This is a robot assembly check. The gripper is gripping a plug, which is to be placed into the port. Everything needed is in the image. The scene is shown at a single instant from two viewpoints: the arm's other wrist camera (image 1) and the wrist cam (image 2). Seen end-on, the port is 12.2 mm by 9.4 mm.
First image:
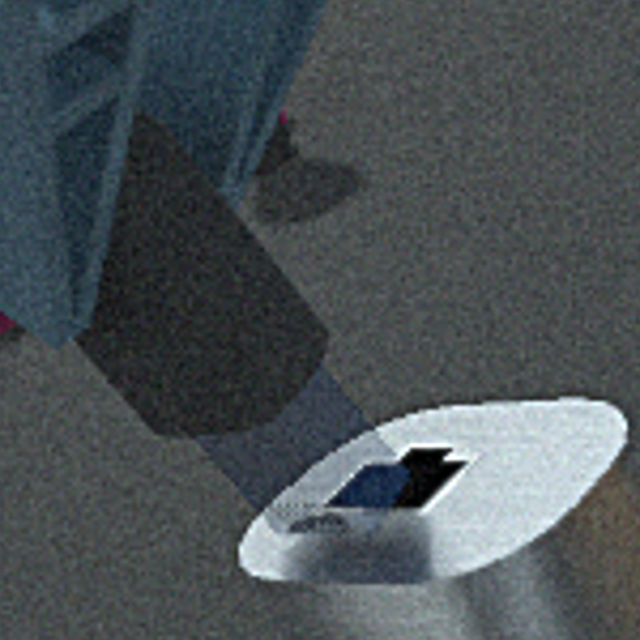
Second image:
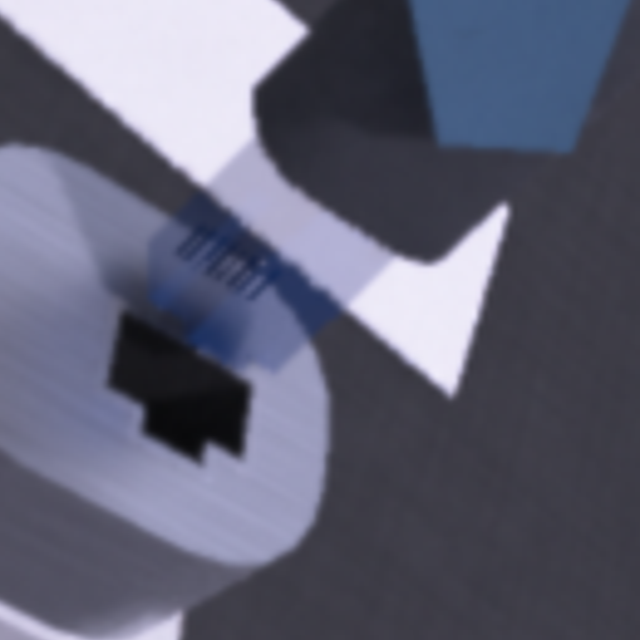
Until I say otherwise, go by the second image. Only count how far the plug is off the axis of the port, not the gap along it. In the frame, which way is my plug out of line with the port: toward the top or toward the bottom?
top

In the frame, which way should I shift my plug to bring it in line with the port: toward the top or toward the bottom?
bottom

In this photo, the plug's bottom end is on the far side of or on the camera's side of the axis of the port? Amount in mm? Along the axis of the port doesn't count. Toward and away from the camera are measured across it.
far side, 5.0 mm

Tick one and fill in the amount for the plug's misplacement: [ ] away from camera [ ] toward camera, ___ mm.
Away from camera, 5.0 mm

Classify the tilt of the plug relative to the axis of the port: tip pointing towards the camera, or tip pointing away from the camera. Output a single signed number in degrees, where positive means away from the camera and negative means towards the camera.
-13

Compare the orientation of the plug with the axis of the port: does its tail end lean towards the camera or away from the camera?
away
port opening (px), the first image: (395, 485)
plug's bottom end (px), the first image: (344, 506)
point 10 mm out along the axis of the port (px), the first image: (348, 386)
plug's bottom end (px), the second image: (208, 309)
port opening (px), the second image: (181, 385)
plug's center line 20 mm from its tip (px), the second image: (391, 131)
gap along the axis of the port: 1.9 mm
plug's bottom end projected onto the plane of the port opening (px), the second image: (192, 321)
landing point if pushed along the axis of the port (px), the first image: (353, 525)

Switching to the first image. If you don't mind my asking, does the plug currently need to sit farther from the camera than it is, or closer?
farther

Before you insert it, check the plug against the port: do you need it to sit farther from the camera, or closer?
Farther

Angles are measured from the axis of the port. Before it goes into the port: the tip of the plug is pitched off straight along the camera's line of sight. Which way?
Away from the lens

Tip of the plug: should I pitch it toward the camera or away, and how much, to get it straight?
Toward, 9°
